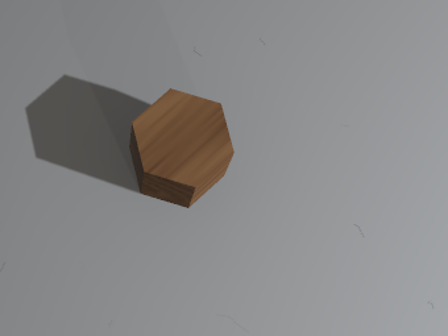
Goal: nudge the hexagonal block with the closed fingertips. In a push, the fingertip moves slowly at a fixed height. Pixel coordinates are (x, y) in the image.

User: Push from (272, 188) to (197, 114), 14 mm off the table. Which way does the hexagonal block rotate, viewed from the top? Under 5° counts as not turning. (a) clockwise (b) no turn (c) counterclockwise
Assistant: c
